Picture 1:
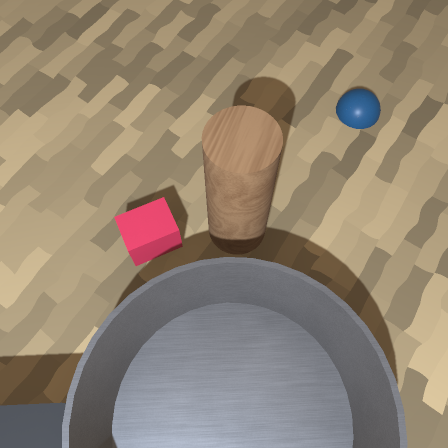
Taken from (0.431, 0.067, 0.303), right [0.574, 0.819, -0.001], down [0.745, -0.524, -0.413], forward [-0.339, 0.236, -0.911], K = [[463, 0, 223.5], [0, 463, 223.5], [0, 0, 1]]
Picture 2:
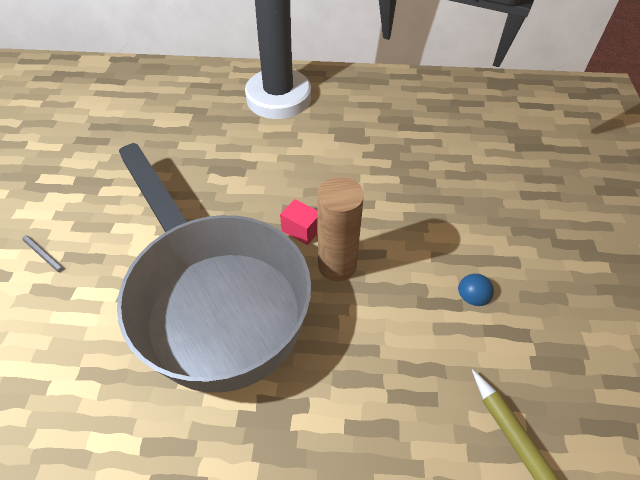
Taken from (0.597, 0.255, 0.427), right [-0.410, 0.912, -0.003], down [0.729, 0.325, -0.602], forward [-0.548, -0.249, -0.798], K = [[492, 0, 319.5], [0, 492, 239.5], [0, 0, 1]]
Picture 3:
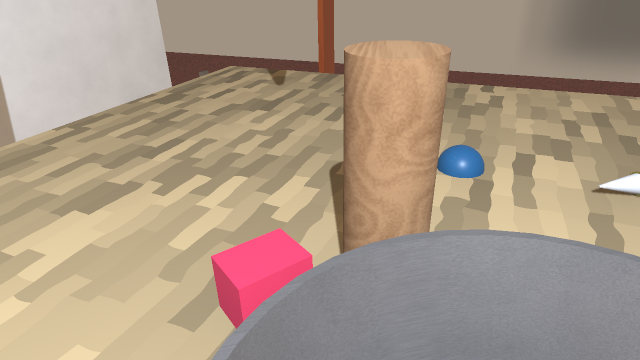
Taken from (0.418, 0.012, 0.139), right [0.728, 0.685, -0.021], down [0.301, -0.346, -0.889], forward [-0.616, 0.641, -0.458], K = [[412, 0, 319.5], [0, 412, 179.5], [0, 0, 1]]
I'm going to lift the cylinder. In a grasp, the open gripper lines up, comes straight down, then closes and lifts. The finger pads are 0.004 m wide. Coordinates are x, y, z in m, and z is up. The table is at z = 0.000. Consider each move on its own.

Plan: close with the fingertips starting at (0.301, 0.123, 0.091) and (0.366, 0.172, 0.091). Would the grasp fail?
No

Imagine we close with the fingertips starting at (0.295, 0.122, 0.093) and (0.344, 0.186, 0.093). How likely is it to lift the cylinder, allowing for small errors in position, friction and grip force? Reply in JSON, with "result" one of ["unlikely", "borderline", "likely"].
{"result": "likely"}

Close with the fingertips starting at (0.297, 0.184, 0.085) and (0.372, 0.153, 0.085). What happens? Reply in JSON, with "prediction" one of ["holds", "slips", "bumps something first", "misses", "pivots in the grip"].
{"prediction": "slips"}

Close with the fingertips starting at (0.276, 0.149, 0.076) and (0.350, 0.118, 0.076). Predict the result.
A finger catches its edge, and pushes it aside.

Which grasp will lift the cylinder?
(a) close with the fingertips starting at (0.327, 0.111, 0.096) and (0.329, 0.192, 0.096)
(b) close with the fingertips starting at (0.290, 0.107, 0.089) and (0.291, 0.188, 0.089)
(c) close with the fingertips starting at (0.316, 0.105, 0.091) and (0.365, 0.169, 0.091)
(a)

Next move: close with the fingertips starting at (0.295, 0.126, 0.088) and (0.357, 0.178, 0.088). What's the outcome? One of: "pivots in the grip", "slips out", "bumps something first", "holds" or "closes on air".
holds

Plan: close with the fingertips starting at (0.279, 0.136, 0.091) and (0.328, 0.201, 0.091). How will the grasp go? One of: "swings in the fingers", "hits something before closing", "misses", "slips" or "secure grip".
misses

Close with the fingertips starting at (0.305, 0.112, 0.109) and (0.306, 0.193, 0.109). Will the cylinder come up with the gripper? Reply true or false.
false

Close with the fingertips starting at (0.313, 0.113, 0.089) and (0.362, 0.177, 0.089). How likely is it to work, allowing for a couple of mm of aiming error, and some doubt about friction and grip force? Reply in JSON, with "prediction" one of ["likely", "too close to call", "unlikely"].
{"prediction": "too close to call"}
